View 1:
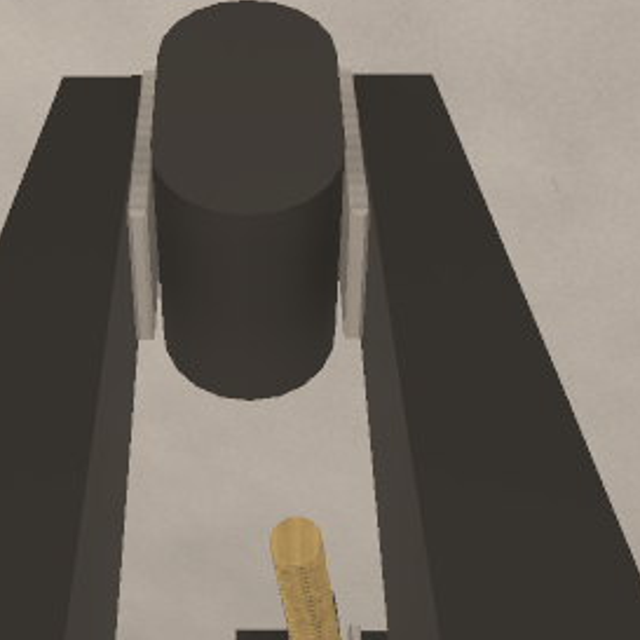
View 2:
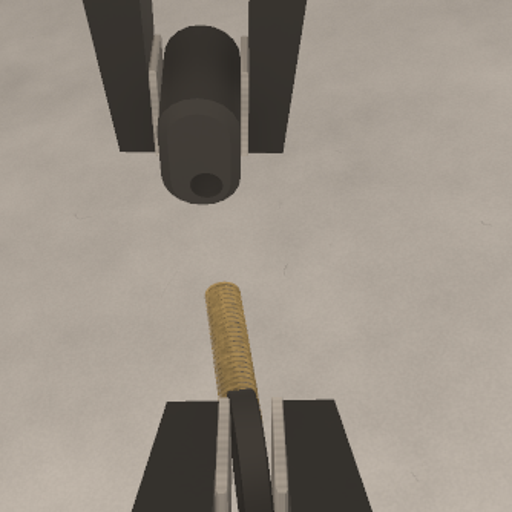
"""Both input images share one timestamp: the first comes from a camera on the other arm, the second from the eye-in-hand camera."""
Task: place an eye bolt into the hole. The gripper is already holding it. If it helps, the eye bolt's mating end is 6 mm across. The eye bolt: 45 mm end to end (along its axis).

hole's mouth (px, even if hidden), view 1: (259, 244)
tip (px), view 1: (295, 539)
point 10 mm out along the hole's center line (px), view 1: (259, 309)
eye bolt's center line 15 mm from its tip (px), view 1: (309, 612)
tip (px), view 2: (222, 292)
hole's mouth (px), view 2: (206, 185)
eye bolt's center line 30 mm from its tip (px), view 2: (246, 451)
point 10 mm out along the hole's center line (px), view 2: (205, 221)
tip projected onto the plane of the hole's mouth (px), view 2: (224, 145)
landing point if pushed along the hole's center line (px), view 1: (301, 328)

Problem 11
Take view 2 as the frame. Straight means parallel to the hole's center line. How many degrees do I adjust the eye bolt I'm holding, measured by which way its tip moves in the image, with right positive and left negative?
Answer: 7°

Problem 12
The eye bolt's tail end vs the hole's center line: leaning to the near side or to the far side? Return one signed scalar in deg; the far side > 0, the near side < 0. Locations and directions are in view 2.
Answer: -2

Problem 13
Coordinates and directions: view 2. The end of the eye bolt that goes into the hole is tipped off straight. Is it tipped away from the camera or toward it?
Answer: away

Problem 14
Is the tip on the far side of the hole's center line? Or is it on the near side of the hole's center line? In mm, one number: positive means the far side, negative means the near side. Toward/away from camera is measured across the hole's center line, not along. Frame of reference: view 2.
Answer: -10.5

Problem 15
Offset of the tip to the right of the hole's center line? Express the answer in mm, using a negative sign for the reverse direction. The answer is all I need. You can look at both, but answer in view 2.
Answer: 3.4

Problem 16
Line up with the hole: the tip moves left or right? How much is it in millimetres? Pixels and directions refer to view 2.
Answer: left, 3.4 mm
